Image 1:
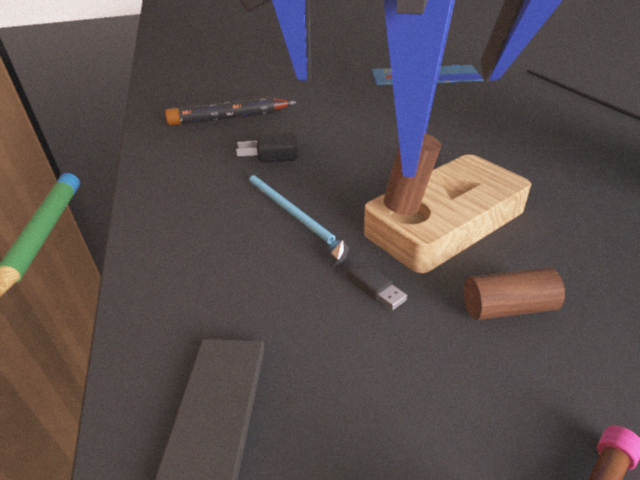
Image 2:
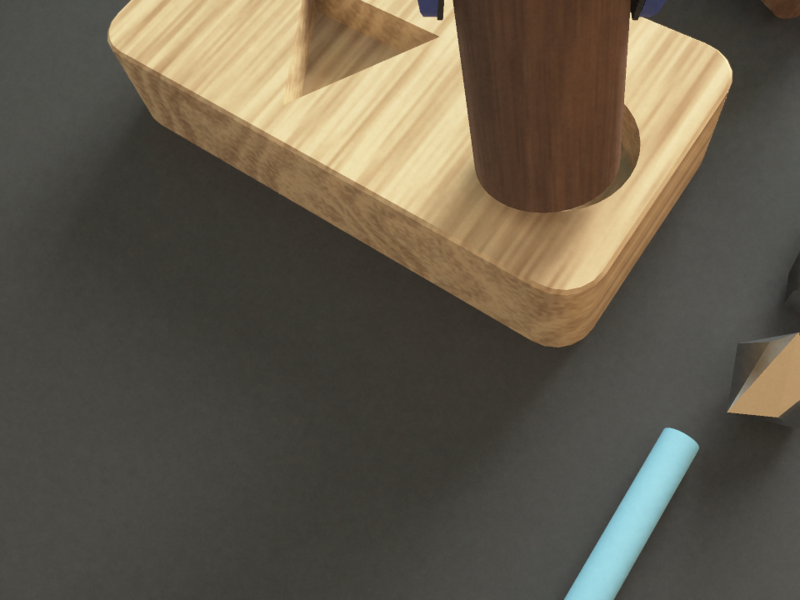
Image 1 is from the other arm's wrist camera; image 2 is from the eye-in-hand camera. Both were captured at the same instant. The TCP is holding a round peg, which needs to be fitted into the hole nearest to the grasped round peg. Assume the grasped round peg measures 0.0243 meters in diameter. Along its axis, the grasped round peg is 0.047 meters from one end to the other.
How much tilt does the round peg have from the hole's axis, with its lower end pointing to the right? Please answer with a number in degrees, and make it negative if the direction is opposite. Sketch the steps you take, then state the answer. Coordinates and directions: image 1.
Lower end at (401, 204)
10 mm back along its center line: (405, 191)
If it were straight, that would be at (402, 191)
The difference has a component of 2.8 px to the right
At about 1.55 px/mm, that's 2.8 / 1.55 = 1.8 mm
Its back end leans asin(1.8 / 10) = 10° that way, so its lower end points to the left
So: -10

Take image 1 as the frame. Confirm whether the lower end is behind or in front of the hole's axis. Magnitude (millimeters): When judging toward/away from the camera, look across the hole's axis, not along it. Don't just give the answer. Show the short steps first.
Image 1: lower end at (401, 204), hole at (408, 211)
Image 2: lower end at (546, 158), hole at (556, 141)
Let g be the gap along the axis, d the offset away from image 1's camera, and s the offset to the right in image 1
s ≈ -5.5 mm
In image 1 it looks 4.3 mm out along the axis: 0.82 g + 0.58 d + 0.01 s = 4.3
In image 2 it looks -1.4 mm across the axis (right is positive): -0.97 d - 0.26 s = -1.4
Solving: g = 3.2 mm, d = 2.9 mm
So: 2.9 mm behind
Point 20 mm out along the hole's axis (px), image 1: (411, 185)
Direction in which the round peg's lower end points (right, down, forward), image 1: [-0.15, 0.77, 0.62]
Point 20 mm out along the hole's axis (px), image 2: (563, 63)
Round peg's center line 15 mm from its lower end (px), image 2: (544, 89)
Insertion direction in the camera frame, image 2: [0.11, 0.42, 0.90]
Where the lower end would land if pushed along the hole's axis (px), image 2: (545, 169)
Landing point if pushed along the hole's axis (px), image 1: (400, 208)
